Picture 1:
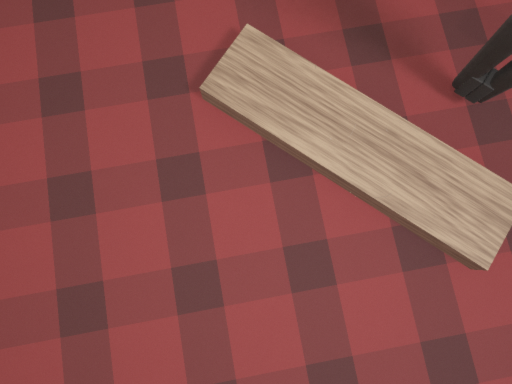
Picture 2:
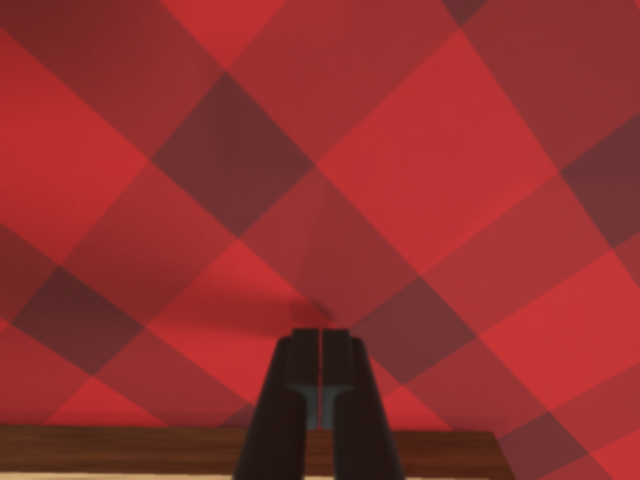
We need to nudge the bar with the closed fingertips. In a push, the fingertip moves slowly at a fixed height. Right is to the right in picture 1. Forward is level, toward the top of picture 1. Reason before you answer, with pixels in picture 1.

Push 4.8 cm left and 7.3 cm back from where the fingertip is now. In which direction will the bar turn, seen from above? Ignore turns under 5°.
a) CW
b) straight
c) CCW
Center of mass: (356, 143)
Path: (468, 90) to (386, 227)
Looking along the push, its line passes 3.4 cm left of the center of mass.
Pushing on the left turns it clockwise.
Answer: a
